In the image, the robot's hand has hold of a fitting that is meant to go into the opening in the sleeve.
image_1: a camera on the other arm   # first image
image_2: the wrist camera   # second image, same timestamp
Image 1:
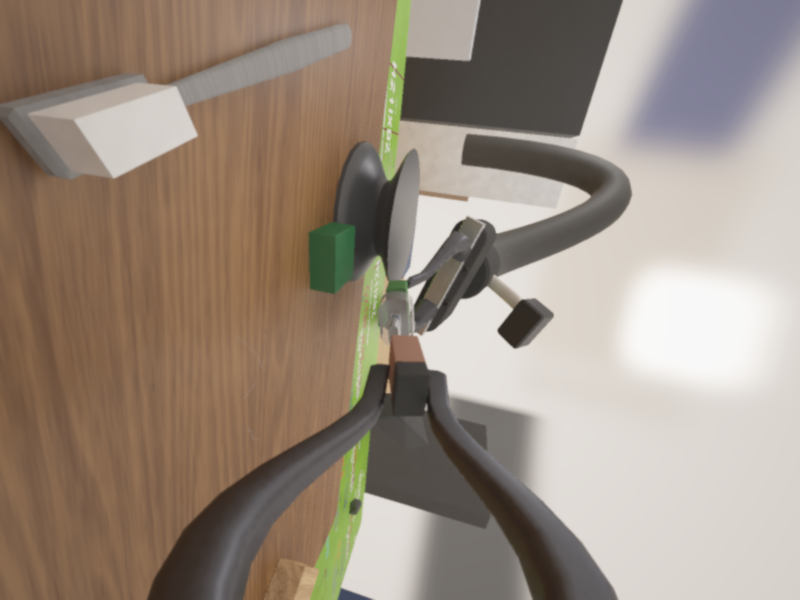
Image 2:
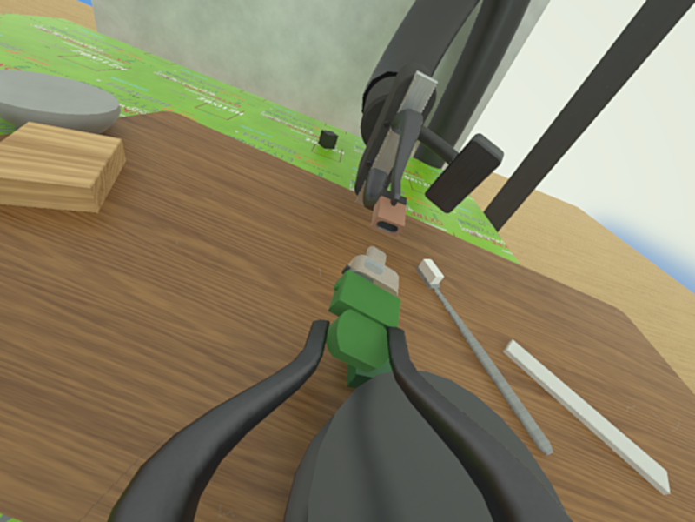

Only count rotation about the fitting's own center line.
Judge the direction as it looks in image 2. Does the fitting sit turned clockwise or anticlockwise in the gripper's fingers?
clockwise
